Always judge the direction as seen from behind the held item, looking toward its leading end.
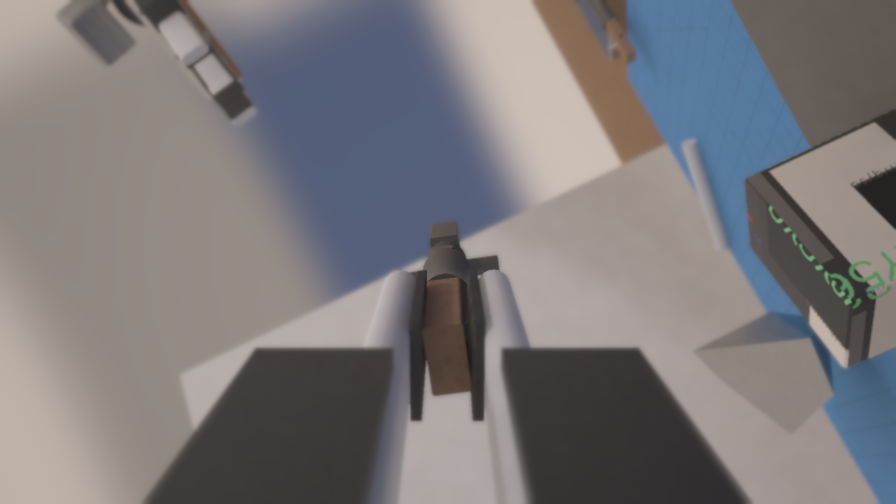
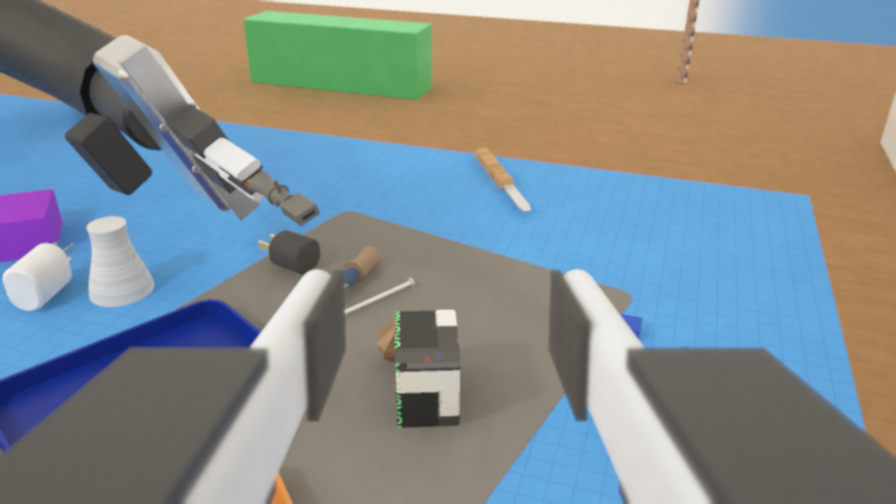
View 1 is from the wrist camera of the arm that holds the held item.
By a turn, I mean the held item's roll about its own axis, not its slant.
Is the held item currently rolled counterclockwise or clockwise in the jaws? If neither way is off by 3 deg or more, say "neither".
Counterclockwise
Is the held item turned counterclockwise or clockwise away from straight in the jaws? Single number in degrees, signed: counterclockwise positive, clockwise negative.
8
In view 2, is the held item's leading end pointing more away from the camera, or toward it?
Toward
